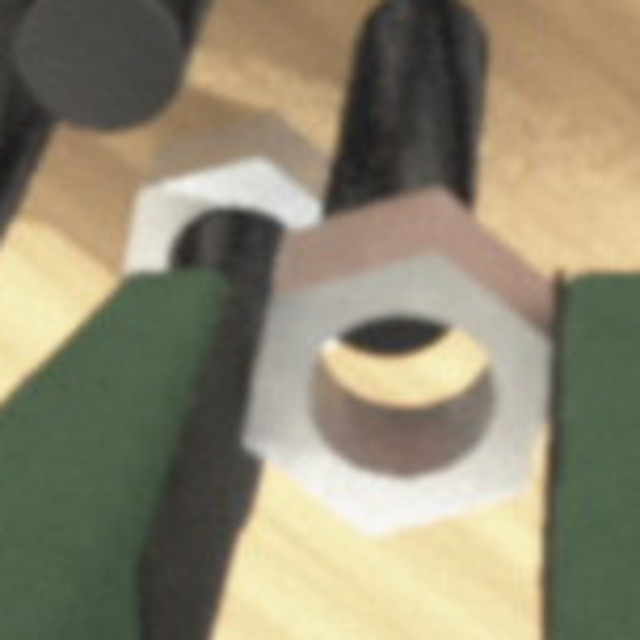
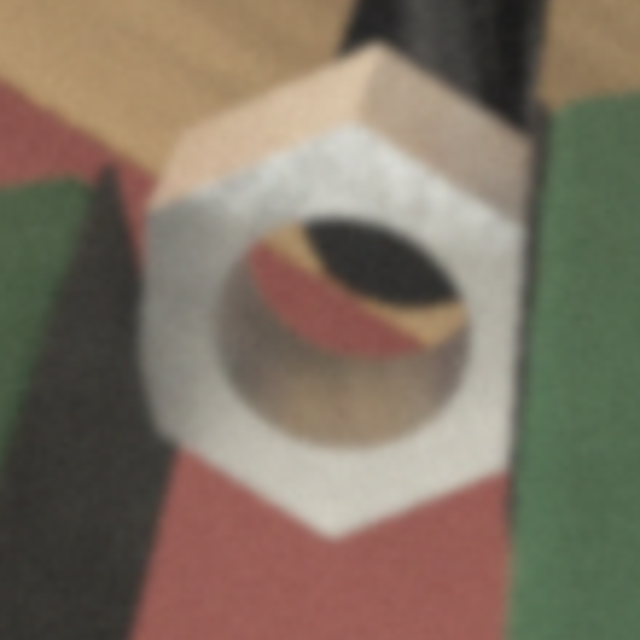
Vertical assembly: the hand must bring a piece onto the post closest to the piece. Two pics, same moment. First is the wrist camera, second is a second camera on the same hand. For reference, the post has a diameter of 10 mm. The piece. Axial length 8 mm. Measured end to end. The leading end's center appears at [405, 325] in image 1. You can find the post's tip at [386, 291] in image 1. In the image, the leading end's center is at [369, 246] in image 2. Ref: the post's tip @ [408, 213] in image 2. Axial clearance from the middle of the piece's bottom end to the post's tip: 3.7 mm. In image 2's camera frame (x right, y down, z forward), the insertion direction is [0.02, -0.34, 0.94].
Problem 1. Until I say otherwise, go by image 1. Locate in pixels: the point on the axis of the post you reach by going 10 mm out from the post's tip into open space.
[374, 374]

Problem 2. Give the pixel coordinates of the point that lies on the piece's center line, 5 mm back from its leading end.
[403, 367]

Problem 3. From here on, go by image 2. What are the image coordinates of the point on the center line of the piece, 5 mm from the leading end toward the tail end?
[353, 296]

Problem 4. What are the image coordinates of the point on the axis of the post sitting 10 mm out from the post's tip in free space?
[388, 310]

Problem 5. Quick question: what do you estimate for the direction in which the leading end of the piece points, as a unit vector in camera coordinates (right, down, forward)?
[0.06, -0.35, 0.94]

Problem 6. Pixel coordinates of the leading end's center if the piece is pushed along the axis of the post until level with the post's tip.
[377, 211]

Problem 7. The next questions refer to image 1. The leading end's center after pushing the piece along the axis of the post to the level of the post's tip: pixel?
[409, 296]

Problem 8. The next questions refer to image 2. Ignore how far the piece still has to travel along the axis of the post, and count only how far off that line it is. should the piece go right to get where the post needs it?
yes

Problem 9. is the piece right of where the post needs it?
no

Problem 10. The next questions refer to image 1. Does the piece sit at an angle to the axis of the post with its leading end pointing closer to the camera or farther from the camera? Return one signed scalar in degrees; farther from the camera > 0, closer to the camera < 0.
1
